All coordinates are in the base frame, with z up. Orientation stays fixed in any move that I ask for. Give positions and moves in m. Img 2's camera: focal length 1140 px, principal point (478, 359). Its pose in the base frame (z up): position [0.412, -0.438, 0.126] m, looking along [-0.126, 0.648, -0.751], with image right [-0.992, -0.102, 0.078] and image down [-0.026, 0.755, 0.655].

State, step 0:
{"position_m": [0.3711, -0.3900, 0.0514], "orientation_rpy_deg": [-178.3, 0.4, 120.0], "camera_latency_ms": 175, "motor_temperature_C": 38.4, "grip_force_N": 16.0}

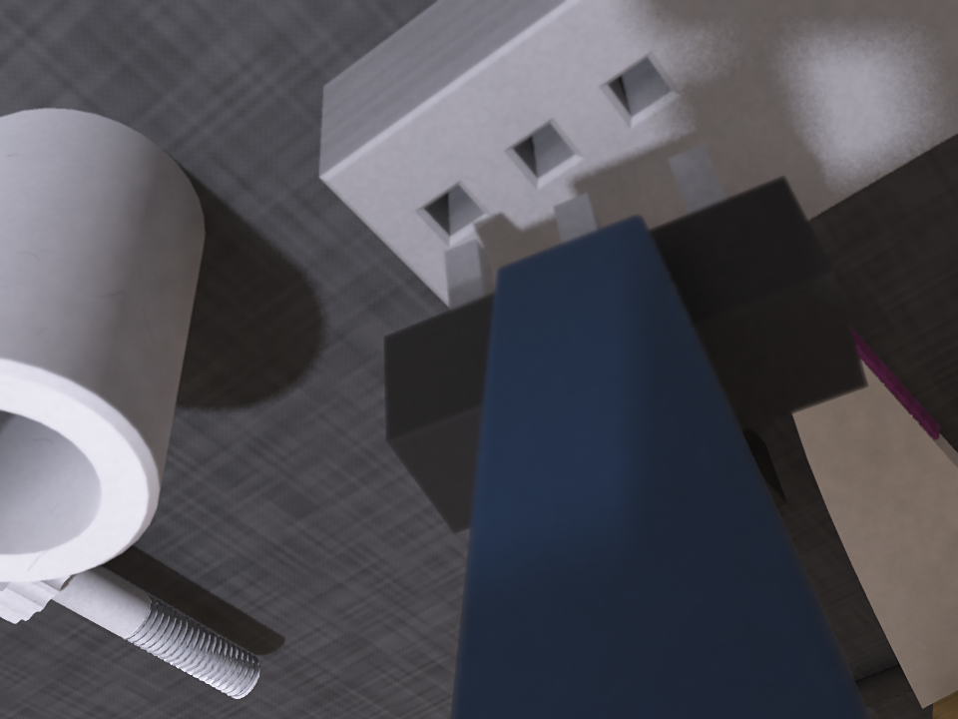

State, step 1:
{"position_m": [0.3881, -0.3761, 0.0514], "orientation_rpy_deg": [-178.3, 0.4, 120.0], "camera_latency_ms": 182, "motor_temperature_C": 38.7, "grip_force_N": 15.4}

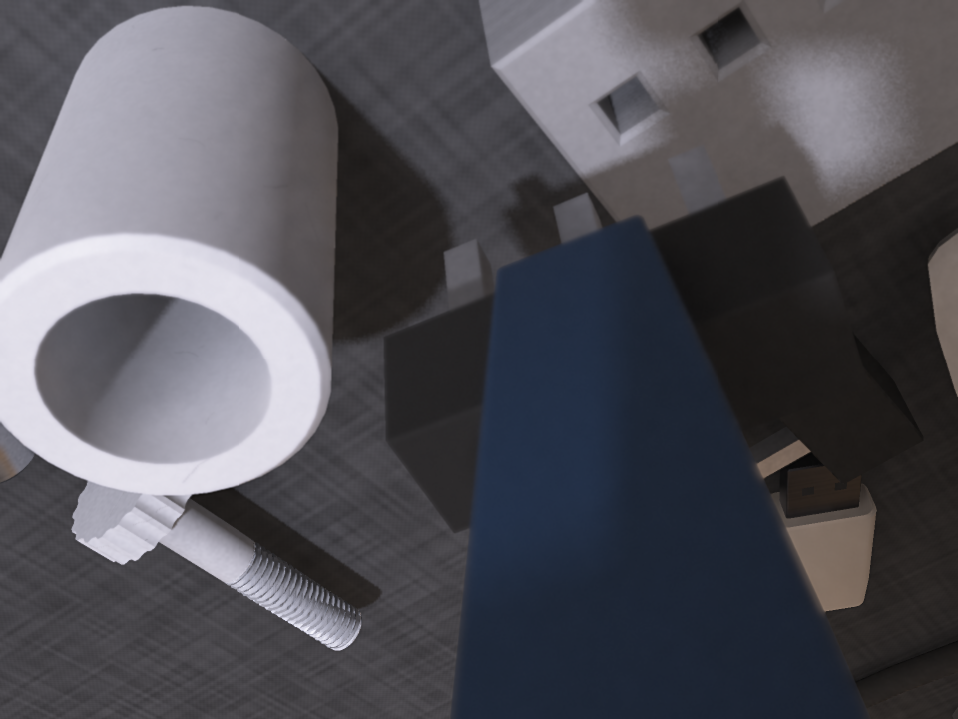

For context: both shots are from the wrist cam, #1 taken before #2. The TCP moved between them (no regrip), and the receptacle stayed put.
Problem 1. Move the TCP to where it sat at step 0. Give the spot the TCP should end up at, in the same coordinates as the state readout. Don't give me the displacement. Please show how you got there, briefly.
Now at [0.3881, -0.3761, 0.0514]
Move by [-0.0170, -0.0139, 0.0000]
x: 0.3881 - 0.0170 = 0.3711
y: -0.3761 - 0.0139 = -0.3900
z: 0.0514 + 0.0000 = 0.0514
Final answer: [0.3711, -0.3900, 0.0514]
